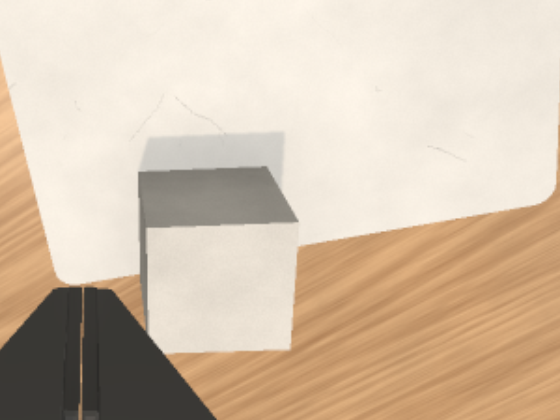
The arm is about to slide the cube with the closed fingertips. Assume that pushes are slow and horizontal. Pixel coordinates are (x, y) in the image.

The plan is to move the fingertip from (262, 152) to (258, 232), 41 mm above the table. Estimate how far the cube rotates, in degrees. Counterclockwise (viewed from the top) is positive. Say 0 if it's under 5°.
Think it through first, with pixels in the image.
In the image, it goes mostly down.
The center of mass is at (210, 256). Projected to the push's height, it's at (213, 266).
The push's line passes right of the center of mass.
Pushing down, right of the center of mass, turns it clockwise.
Answer: -12
